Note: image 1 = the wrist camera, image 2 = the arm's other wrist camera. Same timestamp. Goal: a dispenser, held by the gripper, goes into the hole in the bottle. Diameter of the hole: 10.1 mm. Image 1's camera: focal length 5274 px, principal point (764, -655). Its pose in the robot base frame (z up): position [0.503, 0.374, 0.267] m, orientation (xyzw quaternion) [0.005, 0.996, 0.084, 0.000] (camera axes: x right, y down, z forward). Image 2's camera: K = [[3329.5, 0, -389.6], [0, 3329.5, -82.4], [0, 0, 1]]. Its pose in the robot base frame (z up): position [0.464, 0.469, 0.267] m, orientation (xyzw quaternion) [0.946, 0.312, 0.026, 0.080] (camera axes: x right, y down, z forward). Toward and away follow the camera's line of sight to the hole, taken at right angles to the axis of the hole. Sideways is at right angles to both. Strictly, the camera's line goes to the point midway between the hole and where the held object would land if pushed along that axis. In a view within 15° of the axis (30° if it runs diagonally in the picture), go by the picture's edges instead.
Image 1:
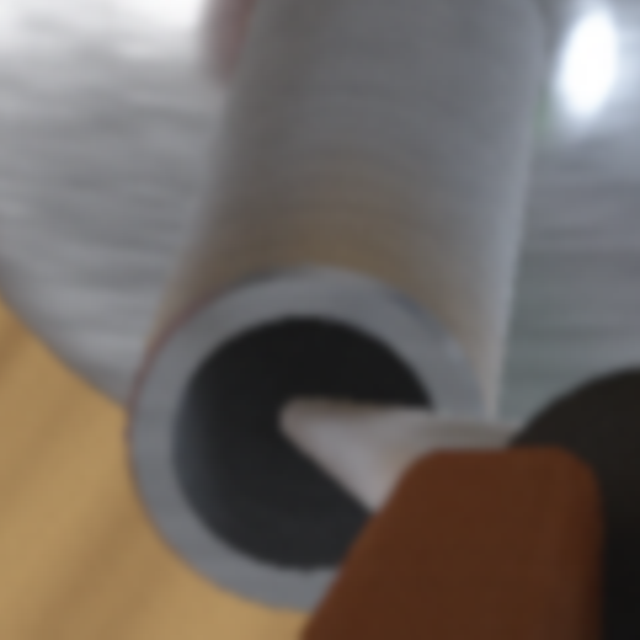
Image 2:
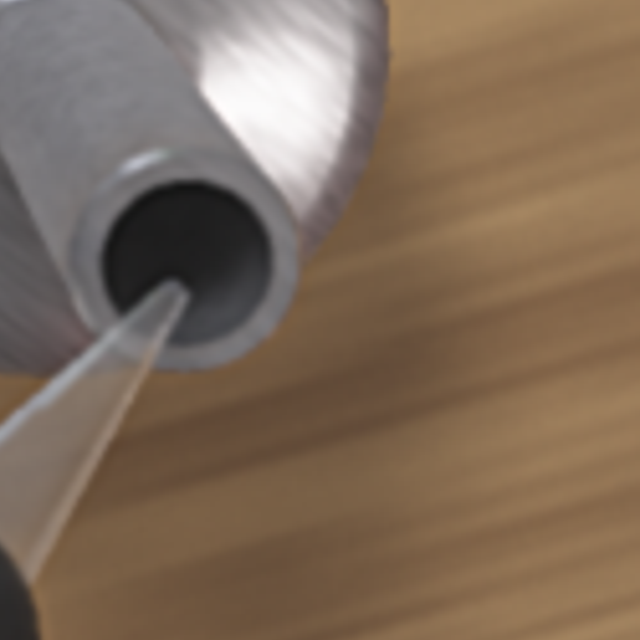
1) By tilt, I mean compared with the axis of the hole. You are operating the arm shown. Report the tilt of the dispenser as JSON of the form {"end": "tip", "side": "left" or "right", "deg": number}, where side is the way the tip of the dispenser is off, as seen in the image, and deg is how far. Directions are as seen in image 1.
{"end": "tip", "side": "left", "deg": 13}
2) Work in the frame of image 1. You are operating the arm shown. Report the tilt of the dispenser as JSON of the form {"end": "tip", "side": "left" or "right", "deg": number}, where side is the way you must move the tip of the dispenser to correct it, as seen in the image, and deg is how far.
{"end": "tip", "side": "right", "deg": 13}
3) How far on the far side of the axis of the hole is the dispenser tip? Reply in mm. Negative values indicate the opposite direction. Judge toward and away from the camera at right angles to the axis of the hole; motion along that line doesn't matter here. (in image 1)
-1.7
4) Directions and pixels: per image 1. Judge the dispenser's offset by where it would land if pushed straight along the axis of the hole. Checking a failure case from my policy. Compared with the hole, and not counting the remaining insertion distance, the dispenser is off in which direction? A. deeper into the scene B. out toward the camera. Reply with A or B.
B
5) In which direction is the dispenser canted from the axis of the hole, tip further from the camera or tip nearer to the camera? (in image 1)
further
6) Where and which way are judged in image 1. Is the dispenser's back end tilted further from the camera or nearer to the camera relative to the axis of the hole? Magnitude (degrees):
19° nearer
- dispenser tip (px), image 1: (302, 419)
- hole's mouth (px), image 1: (305, 444)
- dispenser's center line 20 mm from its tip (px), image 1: (425, 473)
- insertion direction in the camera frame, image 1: [0.00, -0.17, 0.99]
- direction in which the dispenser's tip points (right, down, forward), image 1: [-0.29, 0.10, 0.95]
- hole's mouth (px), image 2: (187, 263)
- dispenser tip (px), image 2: (173, 294)
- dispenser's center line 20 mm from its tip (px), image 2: (82, 407)
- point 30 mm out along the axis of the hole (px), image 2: (291, 429)
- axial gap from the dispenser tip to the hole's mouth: 1.9 mm
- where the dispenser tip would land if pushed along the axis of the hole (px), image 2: (167, 285)
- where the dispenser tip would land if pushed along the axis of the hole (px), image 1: (306, 400)
